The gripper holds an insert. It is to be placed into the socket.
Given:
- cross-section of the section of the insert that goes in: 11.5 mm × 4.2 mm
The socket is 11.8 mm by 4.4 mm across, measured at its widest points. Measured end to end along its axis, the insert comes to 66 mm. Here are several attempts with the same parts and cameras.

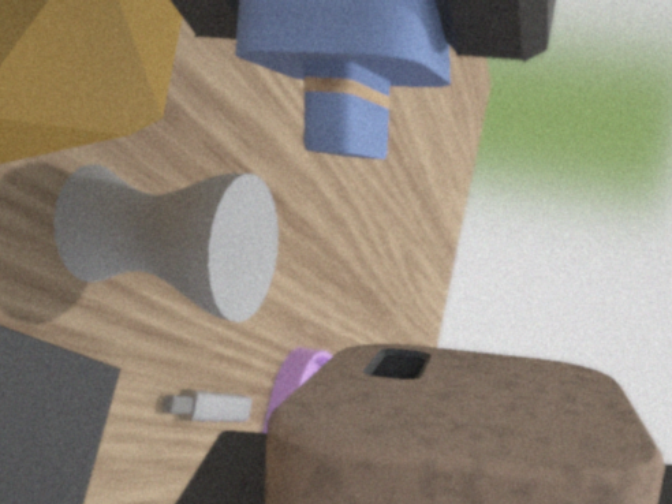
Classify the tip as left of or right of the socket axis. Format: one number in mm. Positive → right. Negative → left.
-6.0

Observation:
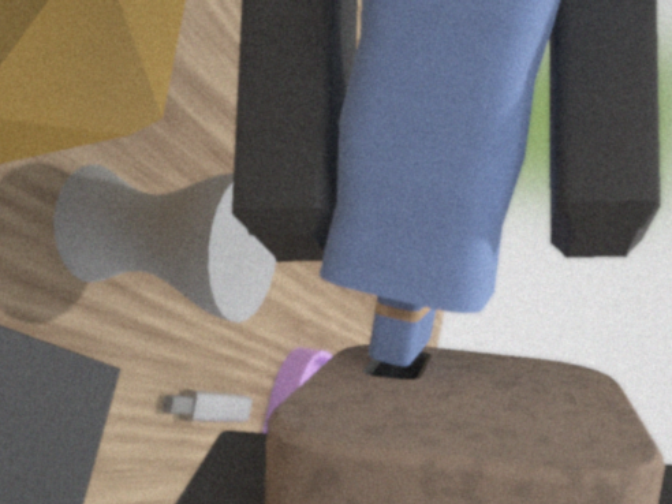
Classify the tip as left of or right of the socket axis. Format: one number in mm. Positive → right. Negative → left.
0.0

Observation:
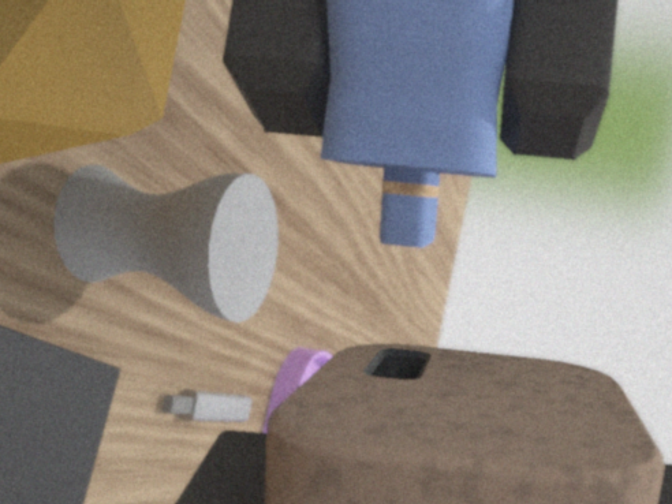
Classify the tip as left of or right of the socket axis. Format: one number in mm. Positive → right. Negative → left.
0.0

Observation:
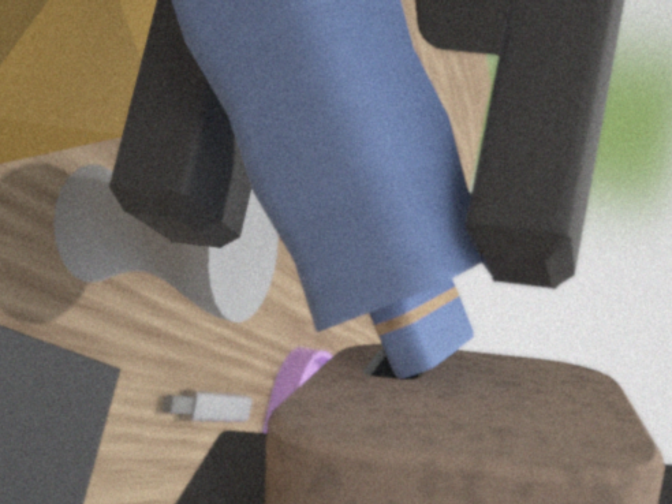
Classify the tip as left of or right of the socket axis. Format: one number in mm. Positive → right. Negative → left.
+3.8

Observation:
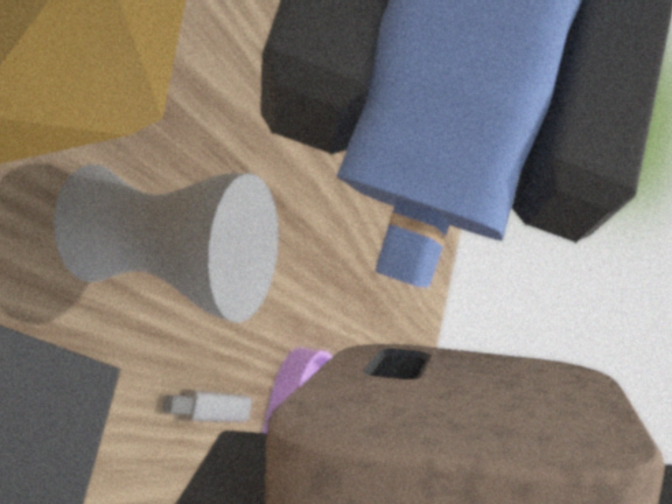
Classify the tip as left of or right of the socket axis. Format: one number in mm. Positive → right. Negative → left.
-0.2

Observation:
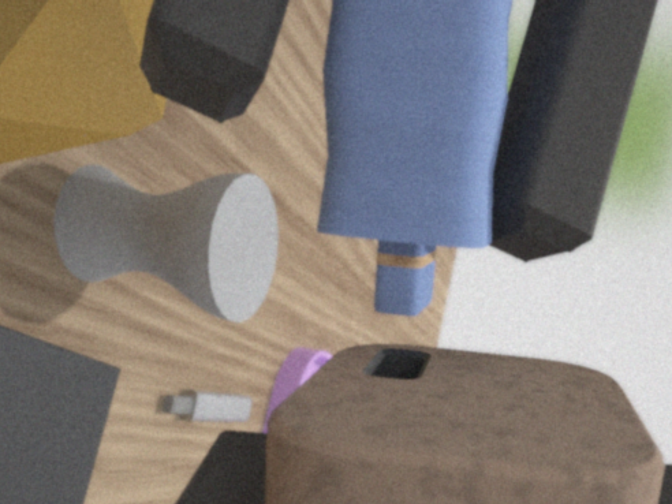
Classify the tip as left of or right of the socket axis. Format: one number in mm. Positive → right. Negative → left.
+0.1

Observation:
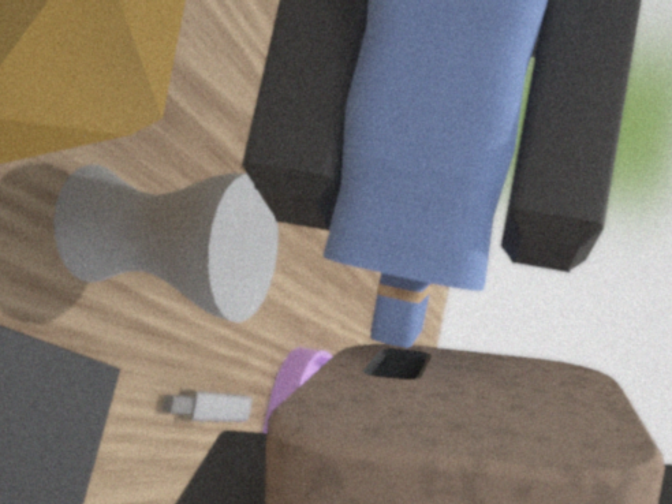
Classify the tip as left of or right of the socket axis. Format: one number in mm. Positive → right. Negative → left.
-0.4

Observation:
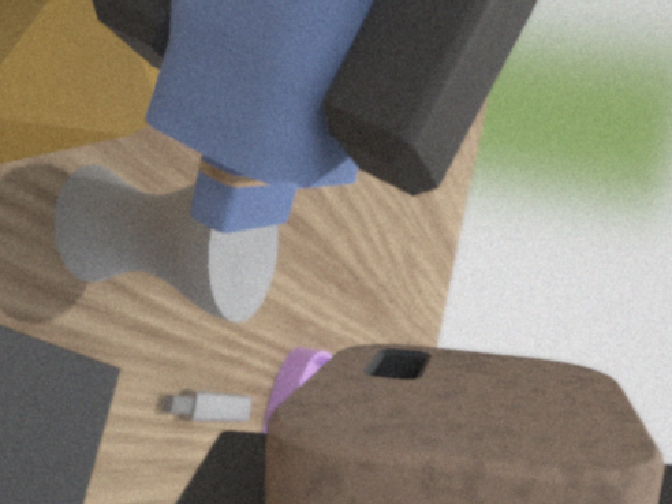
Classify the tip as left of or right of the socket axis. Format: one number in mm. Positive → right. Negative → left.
-15.9
